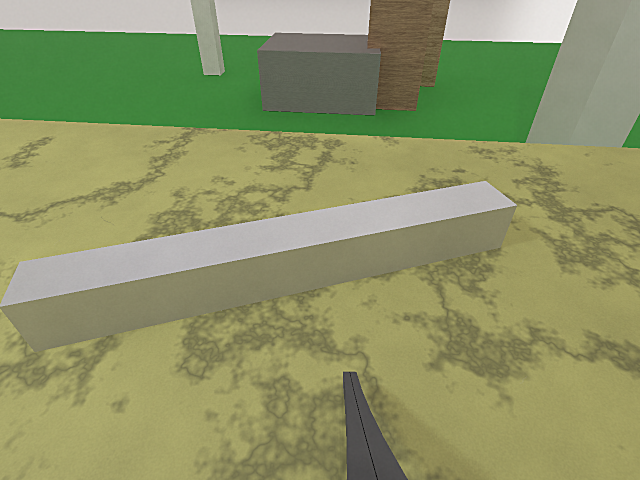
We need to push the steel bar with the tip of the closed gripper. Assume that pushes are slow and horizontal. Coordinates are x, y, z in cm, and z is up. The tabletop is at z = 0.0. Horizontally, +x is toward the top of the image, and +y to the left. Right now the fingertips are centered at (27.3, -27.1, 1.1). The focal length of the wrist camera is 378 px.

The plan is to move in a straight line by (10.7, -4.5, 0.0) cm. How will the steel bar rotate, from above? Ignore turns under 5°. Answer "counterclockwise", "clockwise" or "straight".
counterclockwise
